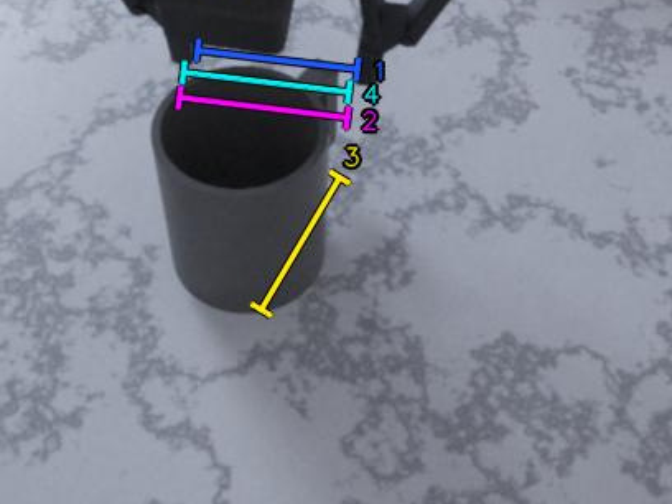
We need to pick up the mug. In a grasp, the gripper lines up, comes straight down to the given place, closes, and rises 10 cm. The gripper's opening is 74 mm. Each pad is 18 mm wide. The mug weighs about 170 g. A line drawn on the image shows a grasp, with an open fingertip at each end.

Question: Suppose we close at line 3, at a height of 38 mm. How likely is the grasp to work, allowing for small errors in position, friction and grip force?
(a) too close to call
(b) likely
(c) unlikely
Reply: c
